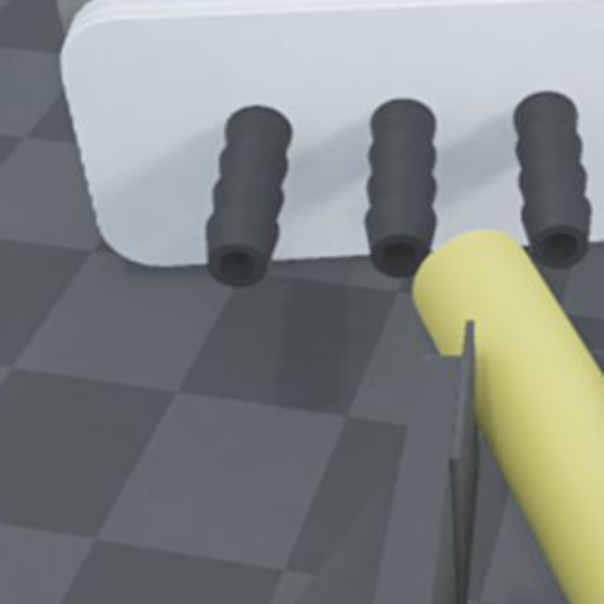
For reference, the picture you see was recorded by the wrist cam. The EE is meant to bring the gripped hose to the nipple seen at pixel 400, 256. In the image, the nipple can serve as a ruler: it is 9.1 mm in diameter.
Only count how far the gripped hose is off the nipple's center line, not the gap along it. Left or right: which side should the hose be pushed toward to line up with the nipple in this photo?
left
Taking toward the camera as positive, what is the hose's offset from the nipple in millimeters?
7.3 mm
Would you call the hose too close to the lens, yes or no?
Yes
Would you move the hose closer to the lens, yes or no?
No
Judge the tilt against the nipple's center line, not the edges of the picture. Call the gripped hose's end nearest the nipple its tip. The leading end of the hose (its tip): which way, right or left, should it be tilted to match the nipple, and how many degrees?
Right, 20°
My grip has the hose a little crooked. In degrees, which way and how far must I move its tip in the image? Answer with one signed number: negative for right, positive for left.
-20°
